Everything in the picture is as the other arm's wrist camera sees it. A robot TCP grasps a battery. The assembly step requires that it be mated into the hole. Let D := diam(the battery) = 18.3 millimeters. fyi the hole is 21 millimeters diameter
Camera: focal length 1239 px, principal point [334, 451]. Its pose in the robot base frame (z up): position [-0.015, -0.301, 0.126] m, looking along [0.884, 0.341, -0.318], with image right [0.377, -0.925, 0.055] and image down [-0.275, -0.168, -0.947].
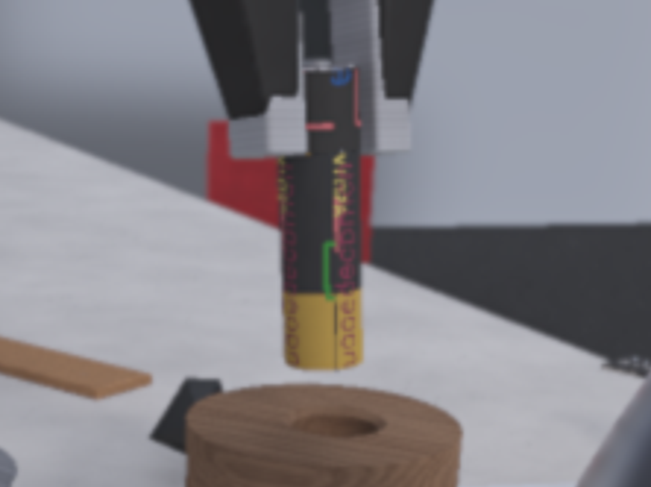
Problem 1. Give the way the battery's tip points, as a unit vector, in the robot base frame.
[0.03, -0.07, -1.00]

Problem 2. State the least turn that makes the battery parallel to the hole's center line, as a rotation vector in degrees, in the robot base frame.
[4, 2, 0]

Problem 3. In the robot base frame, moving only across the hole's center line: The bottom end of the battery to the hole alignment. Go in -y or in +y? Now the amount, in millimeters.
-y, 2.2 mm

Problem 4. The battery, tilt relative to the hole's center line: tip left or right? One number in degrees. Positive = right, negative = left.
4

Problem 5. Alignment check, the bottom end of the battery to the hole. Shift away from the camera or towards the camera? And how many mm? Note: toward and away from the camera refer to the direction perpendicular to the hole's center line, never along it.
Unclear from this view: probably between 1.0 mm towards and 9.0 mm away. I'd look again from closer, or from another side.

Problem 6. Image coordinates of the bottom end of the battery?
[323, 362]

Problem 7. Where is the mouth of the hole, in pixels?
[335, 420]

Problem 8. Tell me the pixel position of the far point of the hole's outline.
[335, 408]

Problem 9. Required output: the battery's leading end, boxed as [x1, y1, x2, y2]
[284, 352, 363, 372]

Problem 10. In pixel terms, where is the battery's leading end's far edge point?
[324, 352]

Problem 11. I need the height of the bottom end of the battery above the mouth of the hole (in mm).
14.7 mm

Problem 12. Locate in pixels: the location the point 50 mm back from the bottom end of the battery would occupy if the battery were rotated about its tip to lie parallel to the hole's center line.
[335, 139]

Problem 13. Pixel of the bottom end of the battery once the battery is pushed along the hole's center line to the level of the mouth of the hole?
[320, 423]

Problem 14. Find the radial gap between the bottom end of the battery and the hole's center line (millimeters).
4.3 mm
